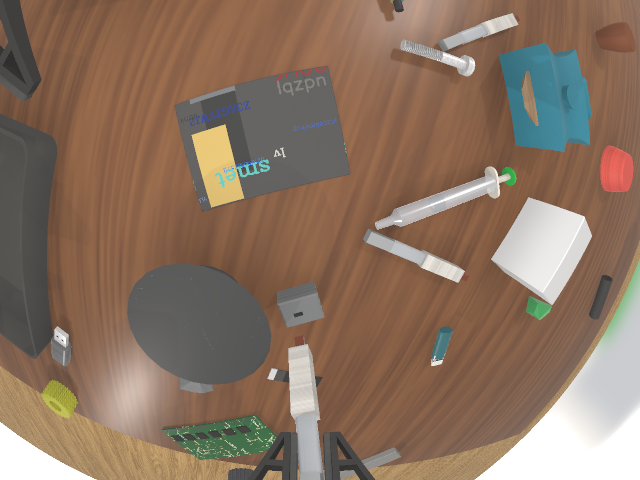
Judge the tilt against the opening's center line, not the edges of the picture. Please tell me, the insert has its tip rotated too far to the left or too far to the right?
Too far to the right.
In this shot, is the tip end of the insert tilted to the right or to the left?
It's tilted to the right.
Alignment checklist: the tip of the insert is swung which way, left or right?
right
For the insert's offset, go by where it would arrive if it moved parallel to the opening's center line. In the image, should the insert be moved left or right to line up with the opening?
Right
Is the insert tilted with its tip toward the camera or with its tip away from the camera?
It's tilted 6° with its tip toward the camera.
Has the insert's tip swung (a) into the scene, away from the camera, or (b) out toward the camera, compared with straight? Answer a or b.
b
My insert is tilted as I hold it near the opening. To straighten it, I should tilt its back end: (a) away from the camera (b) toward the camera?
b
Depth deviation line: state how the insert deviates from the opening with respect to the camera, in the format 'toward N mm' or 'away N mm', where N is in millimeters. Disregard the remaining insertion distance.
toward 2 mm
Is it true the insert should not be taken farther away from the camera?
No
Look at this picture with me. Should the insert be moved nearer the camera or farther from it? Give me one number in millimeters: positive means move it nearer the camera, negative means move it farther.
-2 mm
